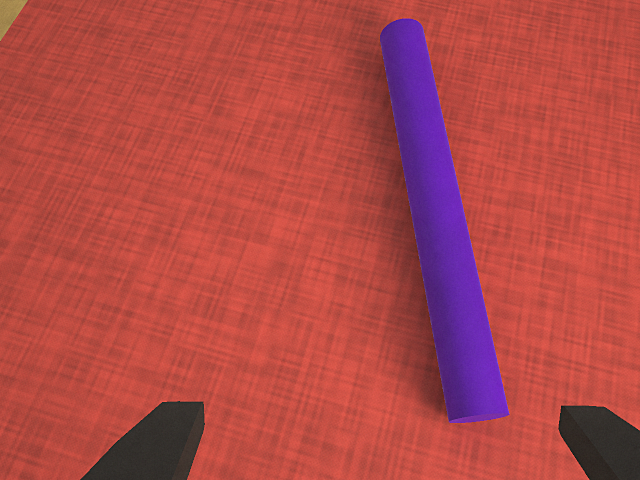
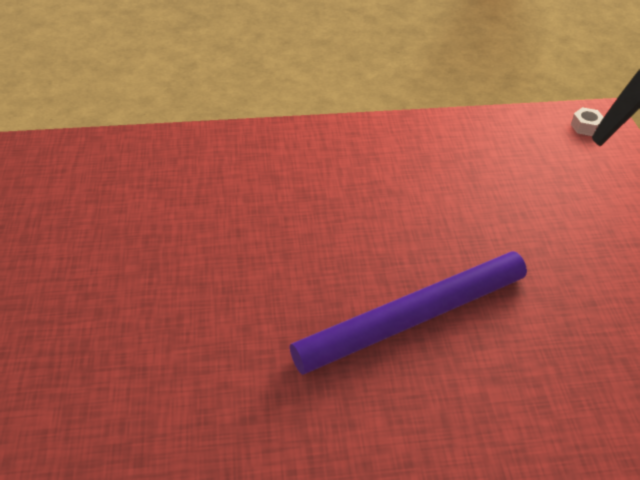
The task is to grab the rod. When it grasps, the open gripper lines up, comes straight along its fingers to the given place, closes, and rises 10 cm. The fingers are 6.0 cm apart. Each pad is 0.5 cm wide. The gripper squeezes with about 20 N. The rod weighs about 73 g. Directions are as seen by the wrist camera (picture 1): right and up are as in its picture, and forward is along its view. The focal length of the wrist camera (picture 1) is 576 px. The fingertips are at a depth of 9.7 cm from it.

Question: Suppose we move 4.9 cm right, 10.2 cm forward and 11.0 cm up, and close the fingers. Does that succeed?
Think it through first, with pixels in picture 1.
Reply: Open fingertips: (403, 7) and (577, 8)
Their height above the table: 9.4 cm
Way in: clear.
Between the pads: nothing. They close 9.1 cm short of it.
Answer: No.

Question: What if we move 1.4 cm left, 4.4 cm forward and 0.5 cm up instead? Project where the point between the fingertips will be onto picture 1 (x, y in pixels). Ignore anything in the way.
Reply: (305, 342)

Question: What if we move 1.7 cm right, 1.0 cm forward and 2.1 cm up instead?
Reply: (468, 283)

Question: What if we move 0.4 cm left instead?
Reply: (357, 414)

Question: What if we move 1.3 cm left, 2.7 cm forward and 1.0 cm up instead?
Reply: (306, 332)

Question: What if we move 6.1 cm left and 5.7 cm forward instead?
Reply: (128, 350)

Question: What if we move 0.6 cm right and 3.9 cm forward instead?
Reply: (389, 364)
